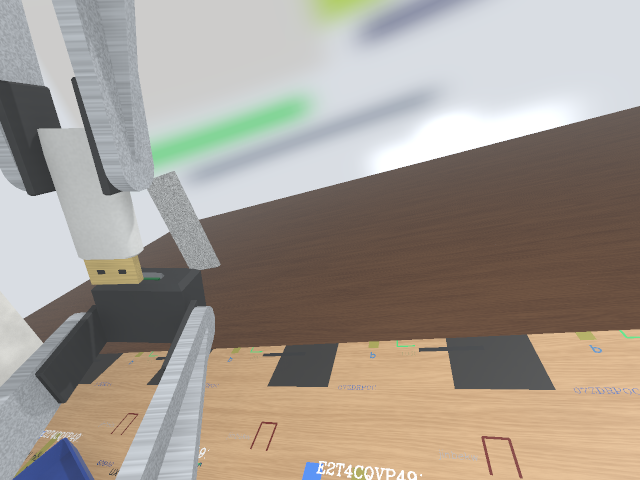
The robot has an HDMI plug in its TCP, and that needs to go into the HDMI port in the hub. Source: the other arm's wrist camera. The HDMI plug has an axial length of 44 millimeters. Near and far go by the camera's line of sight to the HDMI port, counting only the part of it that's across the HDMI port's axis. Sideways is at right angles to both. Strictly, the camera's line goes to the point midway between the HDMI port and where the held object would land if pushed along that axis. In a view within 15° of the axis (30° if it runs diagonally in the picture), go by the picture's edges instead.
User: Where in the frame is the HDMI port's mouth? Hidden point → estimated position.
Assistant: (142, 276)
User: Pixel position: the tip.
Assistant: (120, 280)
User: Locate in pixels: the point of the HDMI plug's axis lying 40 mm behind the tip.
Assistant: (80, 143)
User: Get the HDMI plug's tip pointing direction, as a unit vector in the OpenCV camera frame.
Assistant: [0.02, 0.93, 0.36]
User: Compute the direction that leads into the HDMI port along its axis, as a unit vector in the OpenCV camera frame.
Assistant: [0.01, 0.94, 0.34]
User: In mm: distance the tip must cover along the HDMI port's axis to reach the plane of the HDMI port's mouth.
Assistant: 3.0 mm
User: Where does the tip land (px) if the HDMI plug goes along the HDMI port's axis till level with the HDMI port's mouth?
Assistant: (122, 289)
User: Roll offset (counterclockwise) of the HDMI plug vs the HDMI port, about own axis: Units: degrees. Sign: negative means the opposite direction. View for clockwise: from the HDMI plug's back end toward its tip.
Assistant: 3
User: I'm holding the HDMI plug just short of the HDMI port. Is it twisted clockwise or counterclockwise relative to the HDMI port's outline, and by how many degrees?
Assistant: Counterclockwise, 3 degrees.
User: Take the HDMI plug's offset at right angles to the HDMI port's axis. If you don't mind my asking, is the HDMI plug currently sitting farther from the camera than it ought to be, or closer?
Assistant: closer
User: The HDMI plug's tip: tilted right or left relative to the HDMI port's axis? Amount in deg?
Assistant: right, 1°
